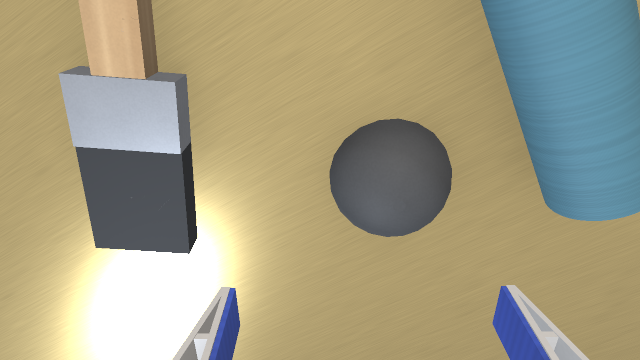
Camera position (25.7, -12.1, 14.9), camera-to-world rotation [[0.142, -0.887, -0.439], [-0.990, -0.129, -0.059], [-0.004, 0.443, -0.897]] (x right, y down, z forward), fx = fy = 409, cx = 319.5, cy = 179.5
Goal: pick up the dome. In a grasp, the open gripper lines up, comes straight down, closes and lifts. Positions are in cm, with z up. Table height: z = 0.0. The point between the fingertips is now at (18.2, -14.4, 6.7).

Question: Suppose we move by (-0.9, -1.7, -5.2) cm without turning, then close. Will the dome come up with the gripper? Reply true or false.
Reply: false

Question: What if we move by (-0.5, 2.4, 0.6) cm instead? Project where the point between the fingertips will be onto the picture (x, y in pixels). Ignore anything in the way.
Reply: (270, 325)

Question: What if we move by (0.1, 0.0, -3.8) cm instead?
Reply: (356, 224)
